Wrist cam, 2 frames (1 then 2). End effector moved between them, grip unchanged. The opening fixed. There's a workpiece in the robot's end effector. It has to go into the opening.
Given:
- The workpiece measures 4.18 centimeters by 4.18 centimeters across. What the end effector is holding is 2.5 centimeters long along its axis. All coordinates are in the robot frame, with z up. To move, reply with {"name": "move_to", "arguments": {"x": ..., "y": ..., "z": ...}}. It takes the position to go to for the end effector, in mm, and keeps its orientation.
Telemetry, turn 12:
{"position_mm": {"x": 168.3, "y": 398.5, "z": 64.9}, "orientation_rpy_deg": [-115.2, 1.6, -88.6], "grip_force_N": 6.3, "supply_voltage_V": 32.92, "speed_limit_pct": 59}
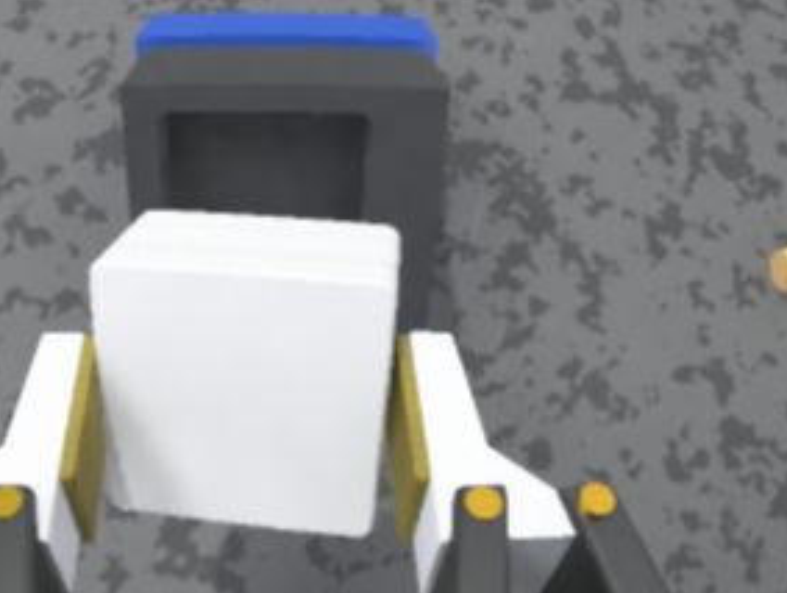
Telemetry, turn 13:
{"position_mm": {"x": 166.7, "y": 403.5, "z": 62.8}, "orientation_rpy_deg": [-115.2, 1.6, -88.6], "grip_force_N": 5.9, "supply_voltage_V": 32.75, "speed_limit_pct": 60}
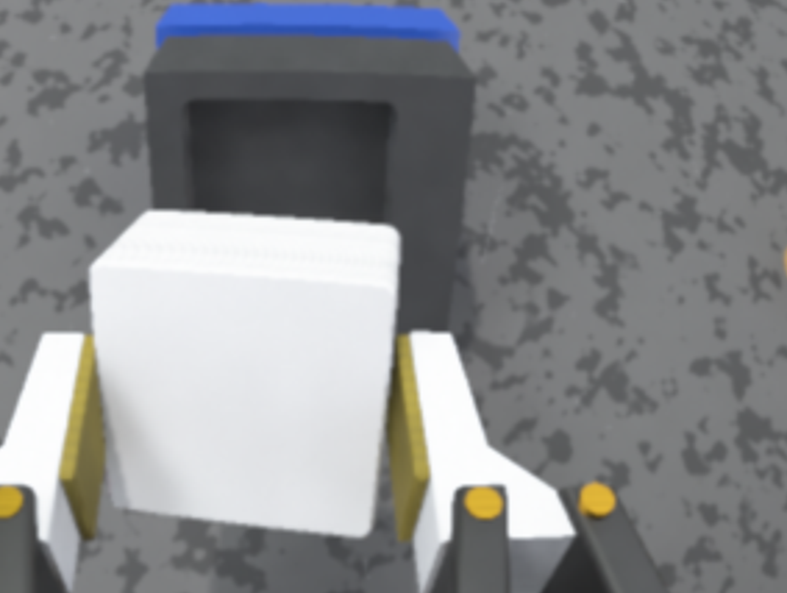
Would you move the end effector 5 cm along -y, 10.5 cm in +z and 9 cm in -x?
{"name": "move_to", "arguments": {"x": 76.7, "y": 353.5, "z": 167.8}}
